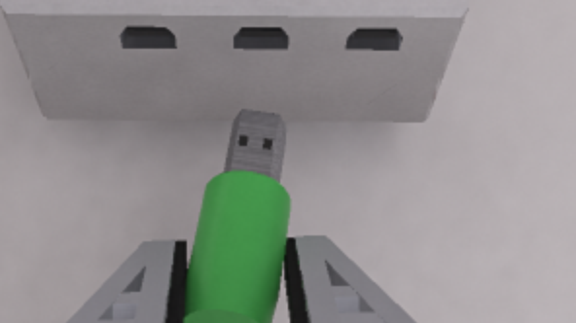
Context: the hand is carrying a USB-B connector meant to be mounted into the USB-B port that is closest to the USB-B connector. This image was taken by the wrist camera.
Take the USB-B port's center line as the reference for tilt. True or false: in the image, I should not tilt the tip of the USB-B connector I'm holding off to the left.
False
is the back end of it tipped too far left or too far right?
left
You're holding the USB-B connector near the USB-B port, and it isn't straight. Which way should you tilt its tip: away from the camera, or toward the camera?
toward
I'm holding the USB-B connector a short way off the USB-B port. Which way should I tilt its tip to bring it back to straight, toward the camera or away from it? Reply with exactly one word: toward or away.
toward
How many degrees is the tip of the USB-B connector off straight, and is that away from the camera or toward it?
17°, away from the camera
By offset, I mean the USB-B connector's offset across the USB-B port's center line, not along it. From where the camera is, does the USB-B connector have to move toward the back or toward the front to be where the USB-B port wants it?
front
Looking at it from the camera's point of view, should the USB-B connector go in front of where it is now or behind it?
front
